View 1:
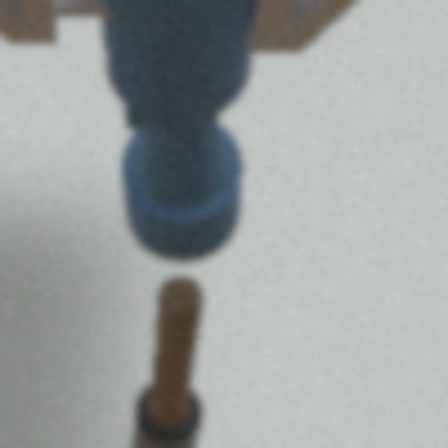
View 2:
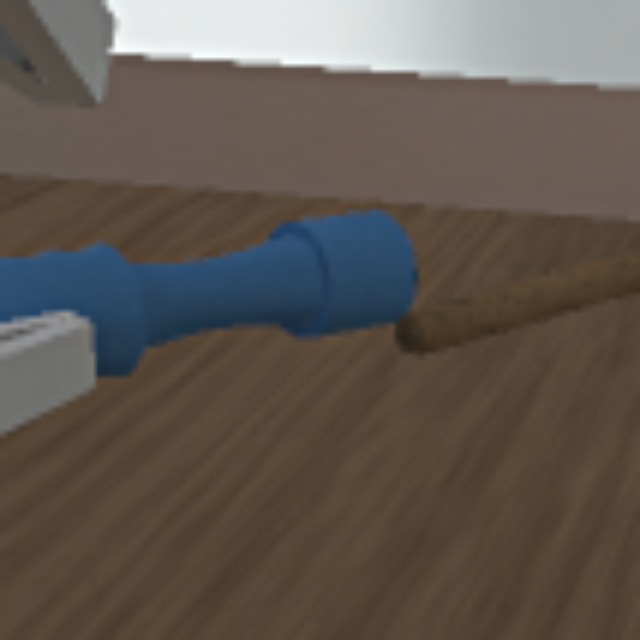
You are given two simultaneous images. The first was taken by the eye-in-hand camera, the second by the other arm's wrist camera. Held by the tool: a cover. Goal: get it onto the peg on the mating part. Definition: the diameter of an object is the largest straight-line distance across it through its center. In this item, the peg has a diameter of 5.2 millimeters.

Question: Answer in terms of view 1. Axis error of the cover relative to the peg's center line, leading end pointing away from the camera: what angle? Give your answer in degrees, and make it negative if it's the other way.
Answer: -3
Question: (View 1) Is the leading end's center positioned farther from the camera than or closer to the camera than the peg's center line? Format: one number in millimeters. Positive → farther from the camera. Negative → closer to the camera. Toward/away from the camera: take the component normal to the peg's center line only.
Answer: 9
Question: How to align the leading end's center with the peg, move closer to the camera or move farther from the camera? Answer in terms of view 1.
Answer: closer
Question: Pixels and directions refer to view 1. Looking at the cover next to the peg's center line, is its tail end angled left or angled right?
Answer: left
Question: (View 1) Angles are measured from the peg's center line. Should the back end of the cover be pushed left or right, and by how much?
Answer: Right, 3°
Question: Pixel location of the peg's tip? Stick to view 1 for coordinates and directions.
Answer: [180, 294]
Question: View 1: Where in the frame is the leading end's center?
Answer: [183, 210]
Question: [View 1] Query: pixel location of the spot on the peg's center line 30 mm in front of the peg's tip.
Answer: [191, 192]
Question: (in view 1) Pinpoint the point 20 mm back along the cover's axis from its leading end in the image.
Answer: [180, 127]
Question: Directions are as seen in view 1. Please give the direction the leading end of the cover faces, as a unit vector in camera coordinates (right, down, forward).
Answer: [0.04, 0.43, 0.90]
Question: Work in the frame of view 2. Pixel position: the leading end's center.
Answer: [383, 266]
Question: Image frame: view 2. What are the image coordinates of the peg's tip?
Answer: [404, 336]
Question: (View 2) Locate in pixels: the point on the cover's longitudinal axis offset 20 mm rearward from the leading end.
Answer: [227, 291]
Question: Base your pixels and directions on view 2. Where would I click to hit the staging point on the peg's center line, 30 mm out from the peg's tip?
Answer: [176, 399]
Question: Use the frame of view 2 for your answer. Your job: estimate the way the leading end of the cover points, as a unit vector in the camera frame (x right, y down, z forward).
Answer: [0.68, -0.14, 0.72]
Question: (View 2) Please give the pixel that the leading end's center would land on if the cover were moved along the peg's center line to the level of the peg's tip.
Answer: [403, 262]
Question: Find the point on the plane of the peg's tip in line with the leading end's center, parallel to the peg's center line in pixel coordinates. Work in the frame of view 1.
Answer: [182, 219]
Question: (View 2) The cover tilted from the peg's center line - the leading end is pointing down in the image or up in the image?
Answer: down
